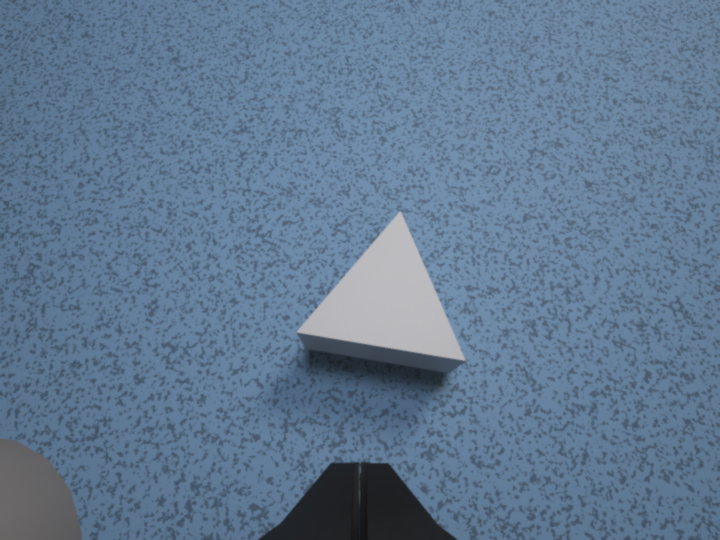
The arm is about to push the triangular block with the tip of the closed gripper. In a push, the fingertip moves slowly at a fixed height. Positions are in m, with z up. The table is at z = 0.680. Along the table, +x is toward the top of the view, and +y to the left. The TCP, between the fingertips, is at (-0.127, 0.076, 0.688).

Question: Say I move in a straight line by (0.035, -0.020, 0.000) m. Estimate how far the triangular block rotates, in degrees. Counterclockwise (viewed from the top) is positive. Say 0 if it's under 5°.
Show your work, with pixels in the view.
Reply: The push goes from (359, 474) to (435, 332).
In the view, it goes mostly up.
The center of mass is at (385, 308).
The push's line passes right of the center of mass.
Pushing up, right of the center of mass, turns it counterclockwise.
Answer: 28
